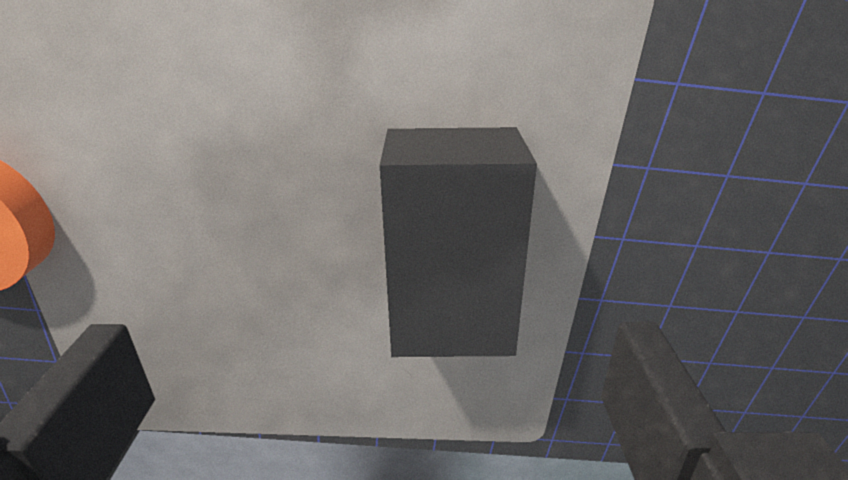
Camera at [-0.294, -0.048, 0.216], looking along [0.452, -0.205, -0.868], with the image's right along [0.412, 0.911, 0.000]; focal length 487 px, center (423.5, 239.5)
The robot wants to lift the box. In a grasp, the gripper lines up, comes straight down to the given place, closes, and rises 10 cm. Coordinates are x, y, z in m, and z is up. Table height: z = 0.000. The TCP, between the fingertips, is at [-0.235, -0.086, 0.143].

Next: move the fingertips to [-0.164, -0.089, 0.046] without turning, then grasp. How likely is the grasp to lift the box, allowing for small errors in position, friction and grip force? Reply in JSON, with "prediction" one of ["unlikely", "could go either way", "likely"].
{"prediction": "could go either way"}
